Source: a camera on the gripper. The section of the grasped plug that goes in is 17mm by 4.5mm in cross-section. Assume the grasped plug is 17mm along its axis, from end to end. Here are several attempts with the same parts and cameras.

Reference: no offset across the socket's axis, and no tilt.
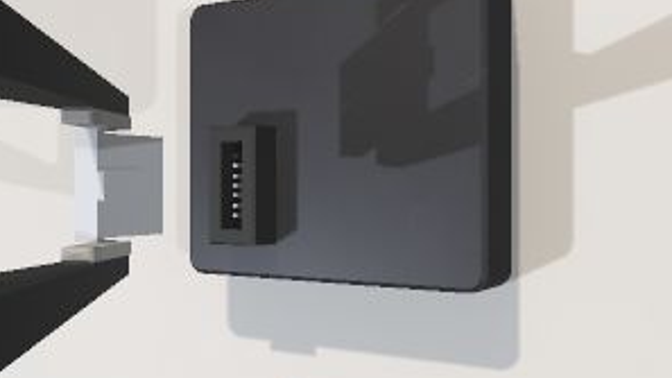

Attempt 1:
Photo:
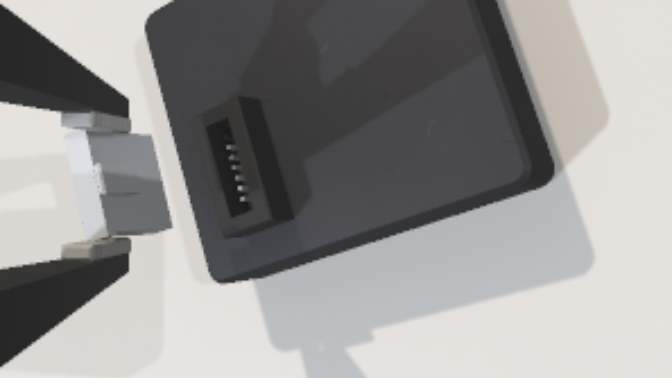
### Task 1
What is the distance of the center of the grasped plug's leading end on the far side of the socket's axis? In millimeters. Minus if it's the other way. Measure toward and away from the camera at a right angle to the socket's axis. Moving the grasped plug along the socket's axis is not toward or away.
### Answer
8.2

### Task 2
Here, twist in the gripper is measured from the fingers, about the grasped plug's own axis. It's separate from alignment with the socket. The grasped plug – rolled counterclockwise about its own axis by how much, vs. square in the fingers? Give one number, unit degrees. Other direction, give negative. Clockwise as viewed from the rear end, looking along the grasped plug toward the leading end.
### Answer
16

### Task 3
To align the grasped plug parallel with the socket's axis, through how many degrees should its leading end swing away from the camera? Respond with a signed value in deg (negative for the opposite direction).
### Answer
0

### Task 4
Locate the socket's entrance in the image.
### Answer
(229, 167)

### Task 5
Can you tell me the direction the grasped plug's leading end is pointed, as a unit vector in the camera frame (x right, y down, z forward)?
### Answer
[0.60, 0.00, 0.80]

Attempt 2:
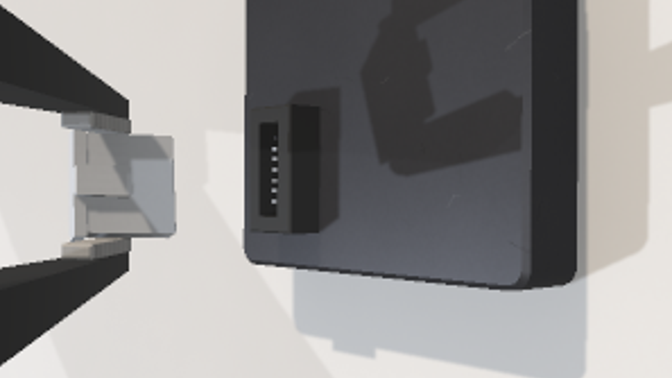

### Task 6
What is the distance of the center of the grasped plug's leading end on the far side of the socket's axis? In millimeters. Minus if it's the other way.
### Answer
0.3

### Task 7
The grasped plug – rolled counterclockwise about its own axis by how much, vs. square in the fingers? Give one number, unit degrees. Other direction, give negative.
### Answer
13

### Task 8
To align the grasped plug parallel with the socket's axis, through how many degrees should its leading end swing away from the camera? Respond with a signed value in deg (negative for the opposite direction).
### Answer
21

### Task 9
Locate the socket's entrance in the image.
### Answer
(268, 169)

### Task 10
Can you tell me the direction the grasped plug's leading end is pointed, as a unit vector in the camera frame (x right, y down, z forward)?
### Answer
[0.95, 0.03, 0.30]

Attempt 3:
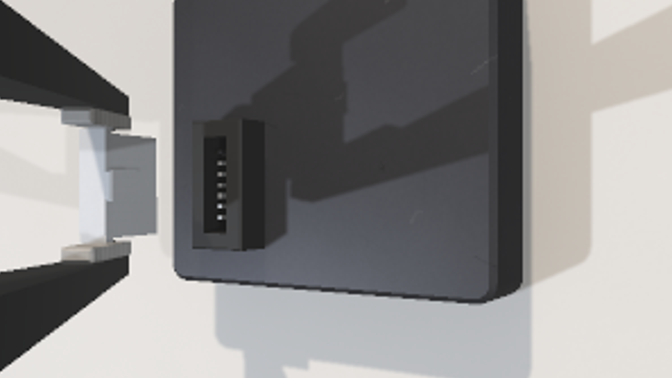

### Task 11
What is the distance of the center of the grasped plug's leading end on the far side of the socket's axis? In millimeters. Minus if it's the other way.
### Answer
7.7

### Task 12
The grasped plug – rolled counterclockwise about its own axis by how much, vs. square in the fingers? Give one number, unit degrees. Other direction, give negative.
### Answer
1

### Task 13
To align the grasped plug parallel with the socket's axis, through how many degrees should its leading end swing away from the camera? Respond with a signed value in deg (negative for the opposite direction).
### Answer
-10

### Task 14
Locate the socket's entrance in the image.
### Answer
(214, 184)

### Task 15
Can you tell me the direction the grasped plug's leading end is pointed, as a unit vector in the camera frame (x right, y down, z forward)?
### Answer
[0.45, 0.01, 0.89]

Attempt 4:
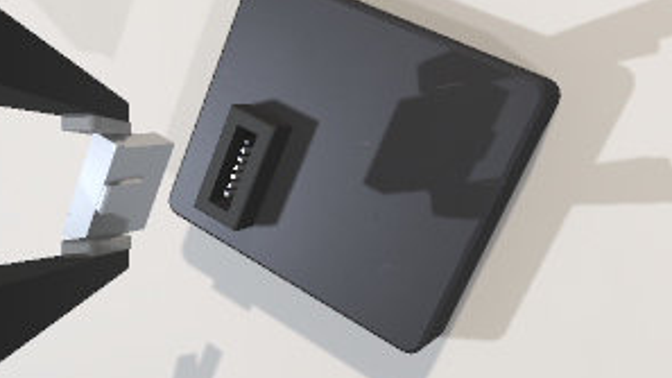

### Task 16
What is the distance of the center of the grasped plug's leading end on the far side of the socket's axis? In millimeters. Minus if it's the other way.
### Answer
-0.2

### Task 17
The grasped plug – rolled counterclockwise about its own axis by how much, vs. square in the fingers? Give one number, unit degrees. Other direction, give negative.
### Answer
-27

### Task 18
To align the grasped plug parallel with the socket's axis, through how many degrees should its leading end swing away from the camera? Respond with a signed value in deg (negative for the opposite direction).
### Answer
0

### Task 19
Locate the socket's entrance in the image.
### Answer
(232, 168)

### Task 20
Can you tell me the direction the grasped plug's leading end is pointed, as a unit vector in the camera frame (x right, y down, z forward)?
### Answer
[0.54, -0.09, 0.84]

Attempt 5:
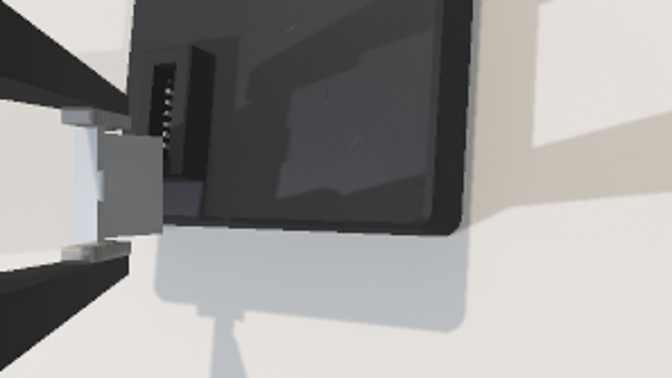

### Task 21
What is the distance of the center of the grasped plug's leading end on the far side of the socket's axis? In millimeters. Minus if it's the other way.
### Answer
-4.0

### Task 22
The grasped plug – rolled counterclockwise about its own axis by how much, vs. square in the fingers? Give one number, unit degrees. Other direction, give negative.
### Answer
0

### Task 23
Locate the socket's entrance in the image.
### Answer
(160, 111)

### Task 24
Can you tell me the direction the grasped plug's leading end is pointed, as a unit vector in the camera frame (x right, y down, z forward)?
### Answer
[0.60, 0.00, 0.80]

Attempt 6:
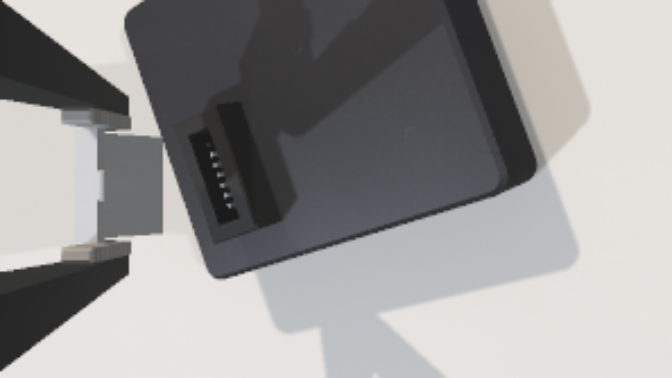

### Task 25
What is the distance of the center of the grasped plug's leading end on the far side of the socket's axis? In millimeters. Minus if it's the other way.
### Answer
4.6

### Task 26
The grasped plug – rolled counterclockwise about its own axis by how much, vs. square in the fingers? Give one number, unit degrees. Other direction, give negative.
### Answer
0

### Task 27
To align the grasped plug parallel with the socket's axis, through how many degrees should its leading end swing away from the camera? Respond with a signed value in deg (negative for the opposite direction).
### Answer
-5

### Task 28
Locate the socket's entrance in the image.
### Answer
(213, 176)

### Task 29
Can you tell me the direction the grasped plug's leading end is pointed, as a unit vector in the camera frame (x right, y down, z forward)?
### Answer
[0.60, 0.00, 0.80]

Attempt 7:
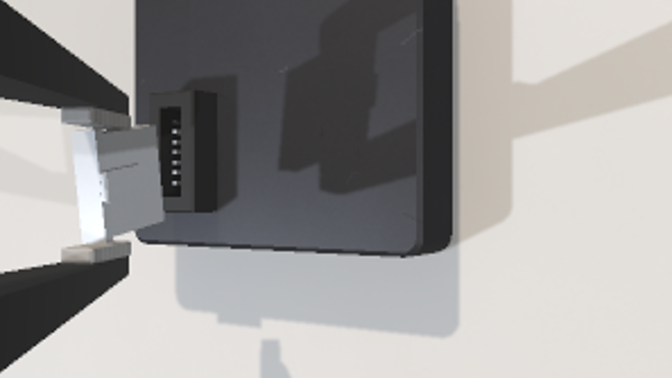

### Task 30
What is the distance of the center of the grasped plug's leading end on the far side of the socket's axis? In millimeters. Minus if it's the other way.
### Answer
-7.4

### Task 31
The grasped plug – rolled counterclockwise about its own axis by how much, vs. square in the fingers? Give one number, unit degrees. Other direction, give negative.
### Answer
0

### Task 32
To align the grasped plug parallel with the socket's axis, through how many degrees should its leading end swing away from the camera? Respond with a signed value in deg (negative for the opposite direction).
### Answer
-4

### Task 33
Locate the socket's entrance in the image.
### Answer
(170, 151)

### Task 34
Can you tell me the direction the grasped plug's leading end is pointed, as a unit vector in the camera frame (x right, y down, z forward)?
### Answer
[0.53, -0.15, 0.83]
